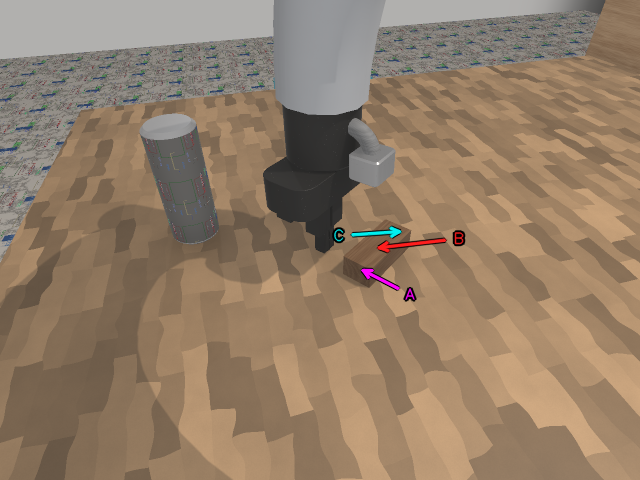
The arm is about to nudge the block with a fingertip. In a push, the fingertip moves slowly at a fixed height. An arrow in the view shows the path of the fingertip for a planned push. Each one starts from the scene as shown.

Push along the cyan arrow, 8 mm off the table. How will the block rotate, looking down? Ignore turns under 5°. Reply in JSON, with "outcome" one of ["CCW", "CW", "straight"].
{"outcome": "CW"}

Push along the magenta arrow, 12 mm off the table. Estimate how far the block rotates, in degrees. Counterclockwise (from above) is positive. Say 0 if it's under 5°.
-21
